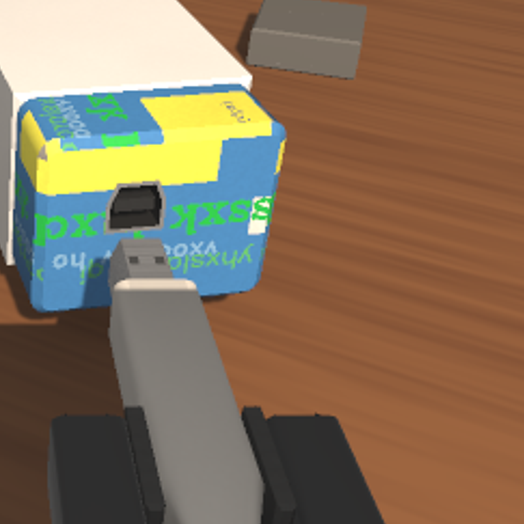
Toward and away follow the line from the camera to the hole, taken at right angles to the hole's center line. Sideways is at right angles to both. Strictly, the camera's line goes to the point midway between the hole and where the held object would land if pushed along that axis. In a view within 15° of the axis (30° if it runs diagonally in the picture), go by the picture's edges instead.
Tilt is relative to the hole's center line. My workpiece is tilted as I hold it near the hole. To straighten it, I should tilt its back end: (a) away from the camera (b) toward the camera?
a
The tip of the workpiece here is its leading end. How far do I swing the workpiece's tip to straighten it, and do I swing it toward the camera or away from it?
5°, toward the camera
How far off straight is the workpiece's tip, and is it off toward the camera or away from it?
5°, away from the camera
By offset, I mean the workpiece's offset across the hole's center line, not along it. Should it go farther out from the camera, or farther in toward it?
Farther out from the camera, 2.5 mm.
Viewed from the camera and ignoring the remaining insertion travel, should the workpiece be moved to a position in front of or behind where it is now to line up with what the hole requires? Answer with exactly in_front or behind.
behind
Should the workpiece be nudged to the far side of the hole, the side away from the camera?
Yes
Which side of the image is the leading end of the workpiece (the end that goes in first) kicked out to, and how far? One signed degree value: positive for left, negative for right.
-8°
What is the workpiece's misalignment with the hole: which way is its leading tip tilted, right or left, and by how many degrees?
Right, 8 degrees
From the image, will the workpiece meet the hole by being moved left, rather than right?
No
